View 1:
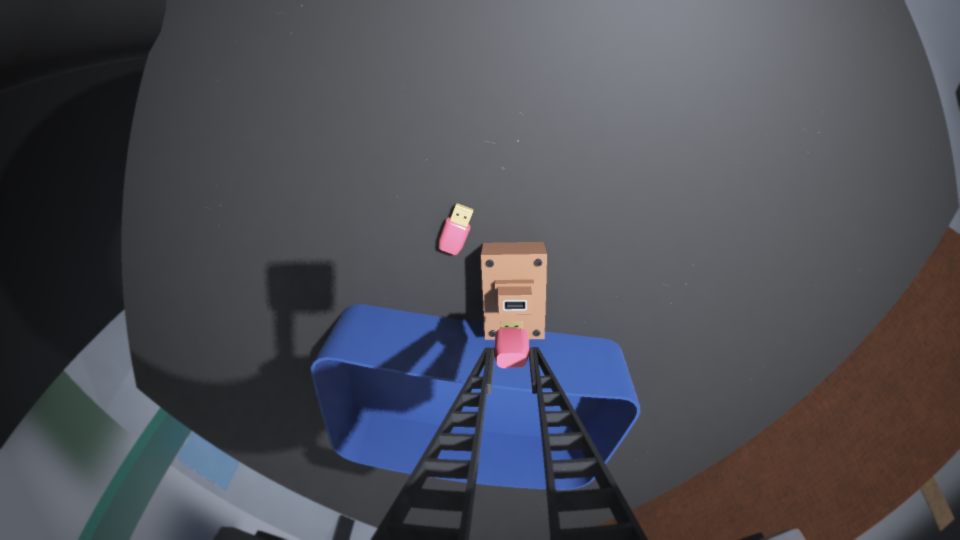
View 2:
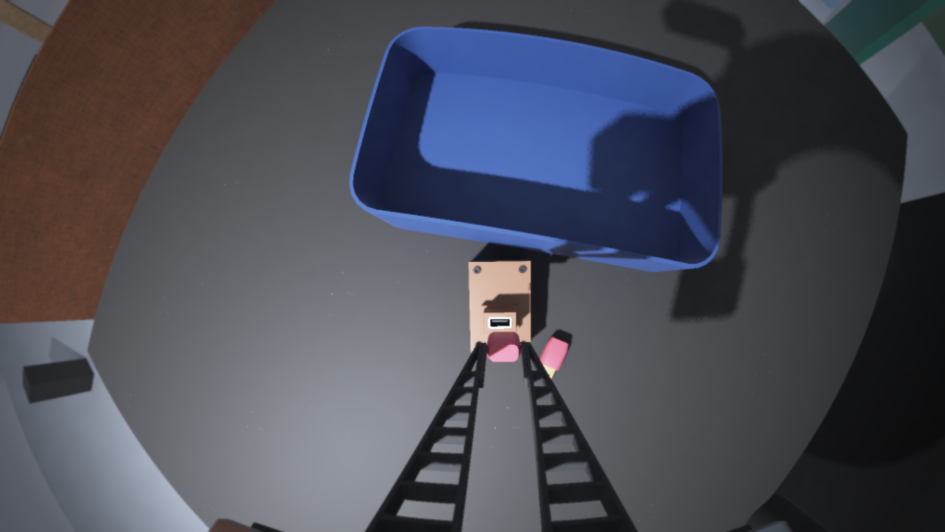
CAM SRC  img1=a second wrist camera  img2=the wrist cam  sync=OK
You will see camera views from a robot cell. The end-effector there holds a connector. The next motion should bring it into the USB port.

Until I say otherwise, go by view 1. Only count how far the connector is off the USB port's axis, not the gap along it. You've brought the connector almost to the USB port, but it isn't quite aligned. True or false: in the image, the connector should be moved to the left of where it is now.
False
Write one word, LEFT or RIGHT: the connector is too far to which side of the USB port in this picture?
LEFT
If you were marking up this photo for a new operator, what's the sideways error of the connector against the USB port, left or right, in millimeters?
Left, 2.3 mm
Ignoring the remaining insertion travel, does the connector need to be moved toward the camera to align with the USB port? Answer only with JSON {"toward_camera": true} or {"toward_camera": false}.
{"toward_camera": false}
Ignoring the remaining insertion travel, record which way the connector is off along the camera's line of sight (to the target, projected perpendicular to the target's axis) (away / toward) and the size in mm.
Toward, 1.5 mm
